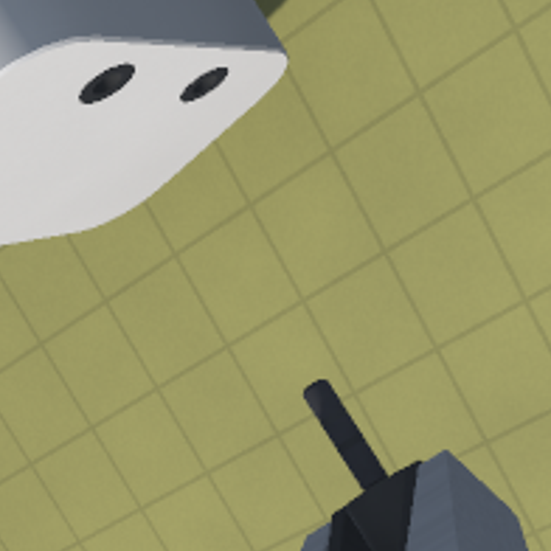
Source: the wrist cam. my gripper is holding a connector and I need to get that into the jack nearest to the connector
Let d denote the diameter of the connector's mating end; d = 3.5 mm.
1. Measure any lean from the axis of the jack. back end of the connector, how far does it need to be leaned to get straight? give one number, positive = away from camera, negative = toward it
+6°
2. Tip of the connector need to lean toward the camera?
Yes
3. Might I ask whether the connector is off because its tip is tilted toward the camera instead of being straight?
No
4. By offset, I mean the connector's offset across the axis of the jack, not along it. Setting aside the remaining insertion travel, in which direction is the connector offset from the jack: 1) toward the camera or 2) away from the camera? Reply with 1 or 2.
1
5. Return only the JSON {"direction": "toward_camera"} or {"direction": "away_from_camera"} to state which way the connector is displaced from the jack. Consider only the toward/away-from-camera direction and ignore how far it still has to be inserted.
{"direction": "toward_camera"}
